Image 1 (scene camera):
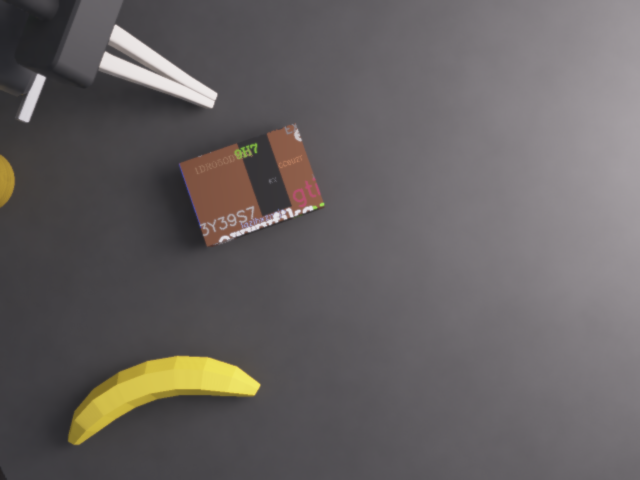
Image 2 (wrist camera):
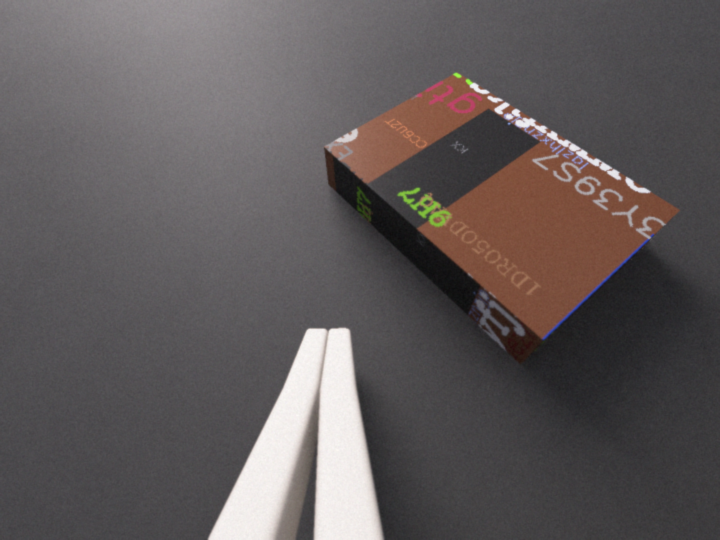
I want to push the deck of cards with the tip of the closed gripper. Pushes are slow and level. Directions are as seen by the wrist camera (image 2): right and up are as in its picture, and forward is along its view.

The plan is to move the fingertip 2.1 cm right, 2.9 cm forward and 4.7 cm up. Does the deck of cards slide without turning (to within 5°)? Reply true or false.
false

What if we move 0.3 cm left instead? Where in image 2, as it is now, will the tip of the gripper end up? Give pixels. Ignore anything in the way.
(316, 348)
